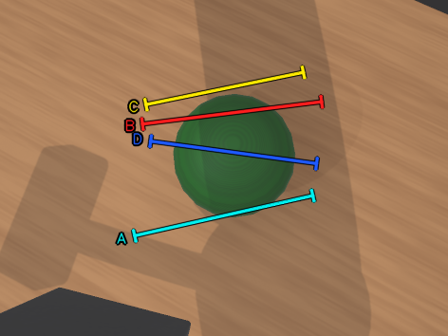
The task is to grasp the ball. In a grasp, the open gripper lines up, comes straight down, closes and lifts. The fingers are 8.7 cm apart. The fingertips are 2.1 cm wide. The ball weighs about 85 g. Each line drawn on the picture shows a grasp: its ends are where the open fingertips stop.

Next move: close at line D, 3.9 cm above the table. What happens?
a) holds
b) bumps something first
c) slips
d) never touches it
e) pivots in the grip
a
